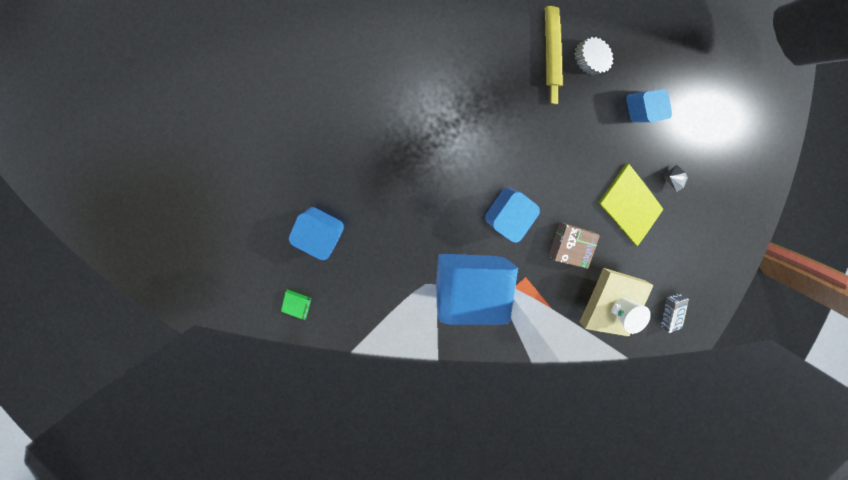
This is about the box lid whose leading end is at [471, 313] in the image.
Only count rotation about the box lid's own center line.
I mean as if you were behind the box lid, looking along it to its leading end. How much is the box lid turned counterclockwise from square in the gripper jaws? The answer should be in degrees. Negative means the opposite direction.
7
